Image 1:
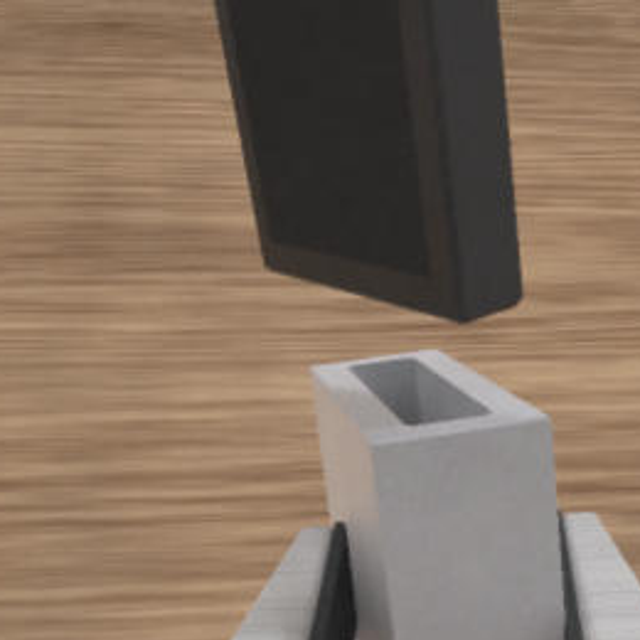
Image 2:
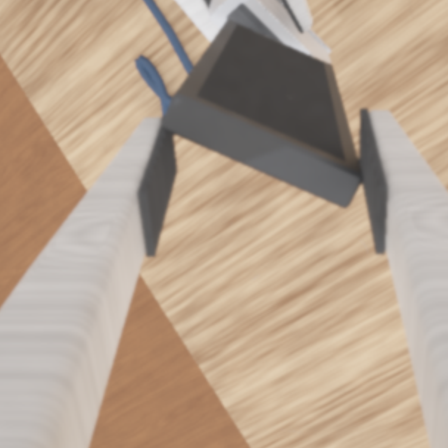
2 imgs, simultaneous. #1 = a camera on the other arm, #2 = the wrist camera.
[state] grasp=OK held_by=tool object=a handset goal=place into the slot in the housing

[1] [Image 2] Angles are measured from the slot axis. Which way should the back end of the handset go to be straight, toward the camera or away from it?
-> Away from the camera, by 8°.

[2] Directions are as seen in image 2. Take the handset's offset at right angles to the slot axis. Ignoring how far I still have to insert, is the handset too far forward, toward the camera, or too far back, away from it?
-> It's too far forward.

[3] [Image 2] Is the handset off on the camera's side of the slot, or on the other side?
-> the camera's side

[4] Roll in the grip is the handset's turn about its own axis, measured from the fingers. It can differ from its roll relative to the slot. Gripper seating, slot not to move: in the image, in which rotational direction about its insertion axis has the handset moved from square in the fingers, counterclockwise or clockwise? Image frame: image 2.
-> Clockwise

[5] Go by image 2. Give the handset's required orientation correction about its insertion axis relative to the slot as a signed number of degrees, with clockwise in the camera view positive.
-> 22°

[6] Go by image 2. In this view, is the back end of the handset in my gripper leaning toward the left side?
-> Yes

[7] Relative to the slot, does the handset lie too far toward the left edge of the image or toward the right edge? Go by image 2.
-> It lies too far toward the right edge.
